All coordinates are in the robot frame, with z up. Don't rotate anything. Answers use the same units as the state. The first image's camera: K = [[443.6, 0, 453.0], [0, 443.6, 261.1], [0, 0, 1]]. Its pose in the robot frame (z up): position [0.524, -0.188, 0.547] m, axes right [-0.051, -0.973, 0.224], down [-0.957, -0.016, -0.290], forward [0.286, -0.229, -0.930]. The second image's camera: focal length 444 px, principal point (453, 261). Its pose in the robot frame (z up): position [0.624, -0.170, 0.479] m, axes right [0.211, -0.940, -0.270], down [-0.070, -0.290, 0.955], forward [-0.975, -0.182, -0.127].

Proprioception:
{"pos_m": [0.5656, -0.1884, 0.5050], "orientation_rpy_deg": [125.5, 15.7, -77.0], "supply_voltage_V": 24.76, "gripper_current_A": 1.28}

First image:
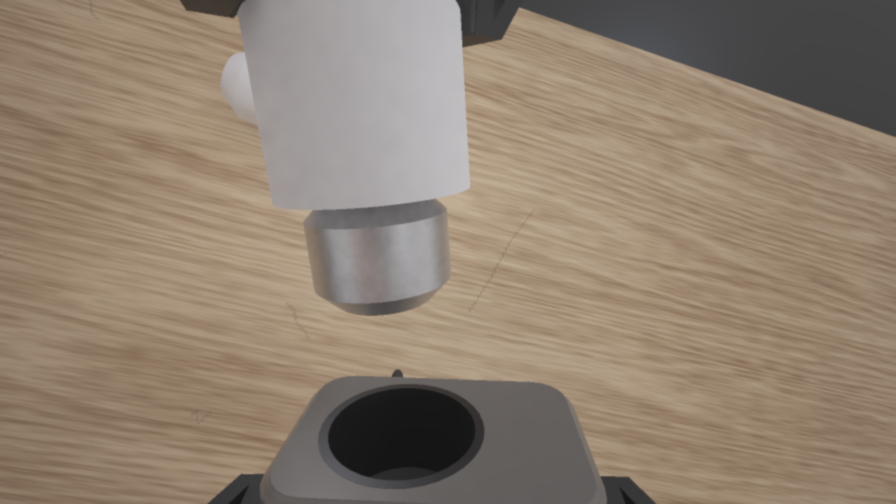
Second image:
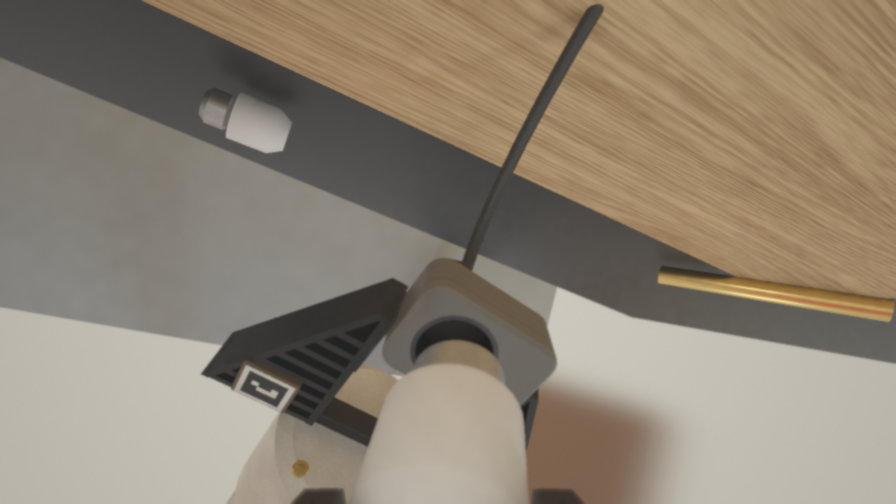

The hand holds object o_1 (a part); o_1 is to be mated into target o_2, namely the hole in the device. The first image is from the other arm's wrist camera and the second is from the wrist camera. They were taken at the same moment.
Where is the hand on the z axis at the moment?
0.5050 m
